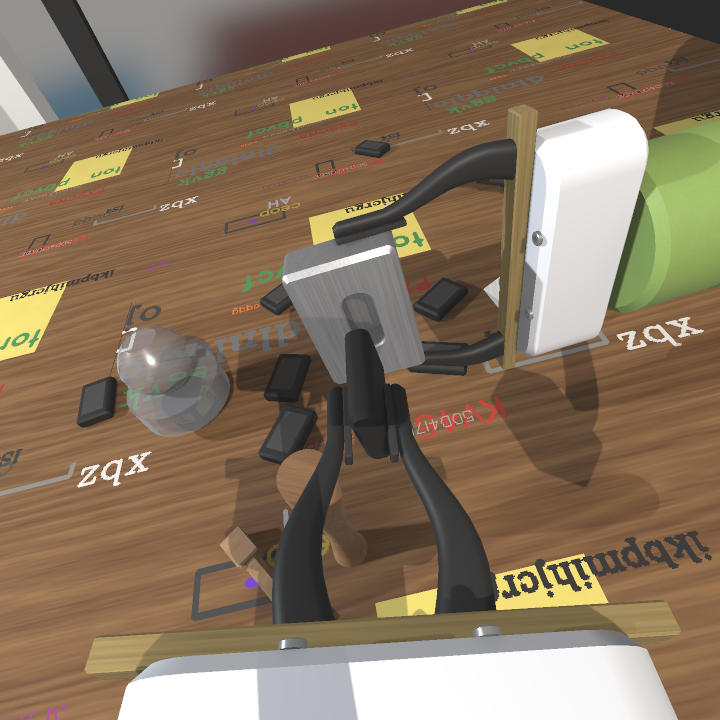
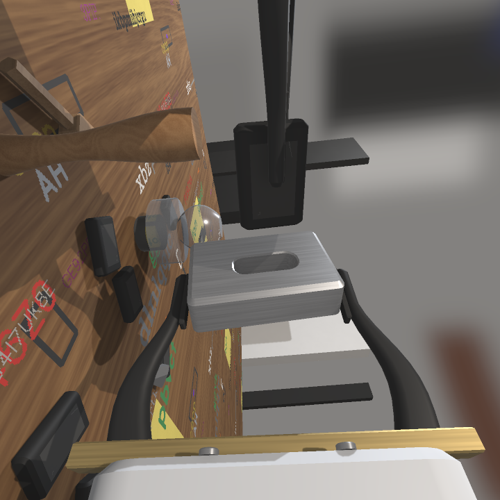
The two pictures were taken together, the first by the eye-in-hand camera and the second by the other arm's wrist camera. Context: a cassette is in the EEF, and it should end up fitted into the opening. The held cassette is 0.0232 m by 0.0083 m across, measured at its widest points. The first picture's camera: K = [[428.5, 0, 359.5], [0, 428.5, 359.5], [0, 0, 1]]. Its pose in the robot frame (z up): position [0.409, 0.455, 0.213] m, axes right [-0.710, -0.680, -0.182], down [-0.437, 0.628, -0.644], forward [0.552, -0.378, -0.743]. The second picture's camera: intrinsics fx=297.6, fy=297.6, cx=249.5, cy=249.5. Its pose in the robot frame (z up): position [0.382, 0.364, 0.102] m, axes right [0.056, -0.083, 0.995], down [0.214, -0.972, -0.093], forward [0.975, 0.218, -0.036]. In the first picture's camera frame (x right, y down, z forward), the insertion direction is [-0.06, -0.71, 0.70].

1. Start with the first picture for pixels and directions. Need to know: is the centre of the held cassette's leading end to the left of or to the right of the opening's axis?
Left
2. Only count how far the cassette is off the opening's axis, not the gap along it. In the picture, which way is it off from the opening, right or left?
left
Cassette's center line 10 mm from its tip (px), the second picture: (271,199)
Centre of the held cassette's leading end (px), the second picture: (271,223)
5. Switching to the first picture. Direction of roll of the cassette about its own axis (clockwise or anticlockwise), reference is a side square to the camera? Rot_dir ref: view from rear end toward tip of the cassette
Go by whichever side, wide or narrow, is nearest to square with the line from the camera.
Anticlockwise
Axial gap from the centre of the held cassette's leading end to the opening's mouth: 17.6 mm
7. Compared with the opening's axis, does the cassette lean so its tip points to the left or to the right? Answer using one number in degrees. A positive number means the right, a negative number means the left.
0
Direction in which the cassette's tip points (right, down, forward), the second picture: [0.04, 0.82, 0.57]
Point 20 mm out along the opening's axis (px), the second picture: (264,219)
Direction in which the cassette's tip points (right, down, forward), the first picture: [-0.05, -0.71, 0.70]
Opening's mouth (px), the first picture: (364,322)
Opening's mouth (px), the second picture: (265,262)
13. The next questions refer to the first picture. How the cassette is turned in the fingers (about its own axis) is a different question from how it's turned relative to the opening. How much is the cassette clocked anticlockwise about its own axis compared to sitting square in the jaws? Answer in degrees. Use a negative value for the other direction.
17
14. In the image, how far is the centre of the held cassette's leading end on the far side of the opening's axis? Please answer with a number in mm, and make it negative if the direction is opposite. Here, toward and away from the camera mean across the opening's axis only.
-2.4
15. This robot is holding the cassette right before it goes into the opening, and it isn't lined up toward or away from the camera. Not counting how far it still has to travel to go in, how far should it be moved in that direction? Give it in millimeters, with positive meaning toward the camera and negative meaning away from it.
-2.4 mm
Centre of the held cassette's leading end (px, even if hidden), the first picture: (364,351)
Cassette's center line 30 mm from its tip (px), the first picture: (371,423)
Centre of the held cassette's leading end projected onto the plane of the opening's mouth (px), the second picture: (271,261)
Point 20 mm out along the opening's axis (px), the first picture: (367,360)
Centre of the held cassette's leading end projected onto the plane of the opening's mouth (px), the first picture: (361,317)
